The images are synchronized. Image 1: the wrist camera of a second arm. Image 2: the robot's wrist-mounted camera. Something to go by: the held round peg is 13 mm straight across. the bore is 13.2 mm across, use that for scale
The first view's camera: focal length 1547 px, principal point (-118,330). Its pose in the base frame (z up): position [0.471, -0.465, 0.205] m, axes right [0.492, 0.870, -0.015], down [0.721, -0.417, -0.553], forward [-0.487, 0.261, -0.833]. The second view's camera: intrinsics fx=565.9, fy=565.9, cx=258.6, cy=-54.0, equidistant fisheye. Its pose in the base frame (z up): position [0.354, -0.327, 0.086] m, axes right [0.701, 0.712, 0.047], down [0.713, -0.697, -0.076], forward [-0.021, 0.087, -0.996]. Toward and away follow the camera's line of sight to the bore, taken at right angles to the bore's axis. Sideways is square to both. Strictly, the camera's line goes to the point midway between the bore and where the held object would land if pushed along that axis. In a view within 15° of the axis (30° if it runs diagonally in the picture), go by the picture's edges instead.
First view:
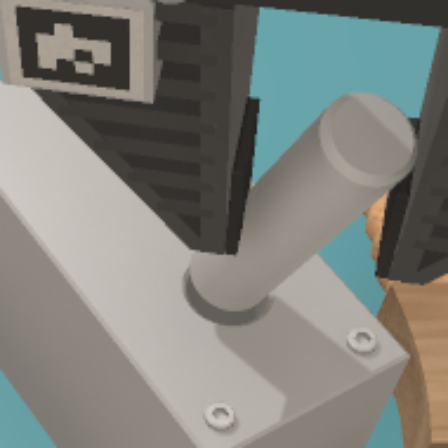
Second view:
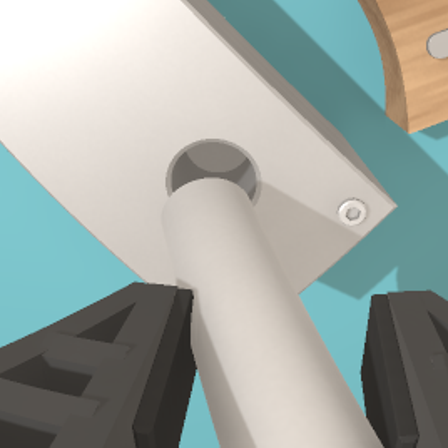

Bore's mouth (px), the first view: (228,288)
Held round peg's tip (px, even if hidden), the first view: (227,273)
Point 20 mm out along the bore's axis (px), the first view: (251,211)
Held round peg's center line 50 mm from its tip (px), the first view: (370,137)
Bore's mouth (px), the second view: (213,183)
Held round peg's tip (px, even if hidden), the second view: (205,211)
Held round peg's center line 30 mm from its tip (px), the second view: (264,367)
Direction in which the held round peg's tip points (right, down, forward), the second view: [-0.27, -0.14, 0.95]
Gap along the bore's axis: 6.4 mm
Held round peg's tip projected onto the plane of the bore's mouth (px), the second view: (207,196)
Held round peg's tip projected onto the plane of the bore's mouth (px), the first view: (220,297)
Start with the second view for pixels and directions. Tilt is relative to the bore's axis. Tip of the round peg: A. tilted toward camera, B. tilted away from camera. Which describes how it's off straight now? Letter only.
A
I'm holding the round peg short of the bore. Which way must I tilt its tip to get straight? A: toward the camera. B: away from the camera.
B
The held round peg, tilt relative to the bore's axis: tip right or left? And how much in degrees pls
Left, 14°
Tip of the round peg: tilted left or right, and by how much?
Left by 14°
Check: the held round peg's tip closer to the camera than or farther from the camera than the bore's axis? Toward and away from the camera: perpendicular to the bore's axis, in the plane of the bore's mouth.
Farther
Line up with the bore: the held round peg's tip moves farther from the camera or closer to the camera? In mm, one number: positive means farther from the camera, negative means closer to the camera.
-2.2
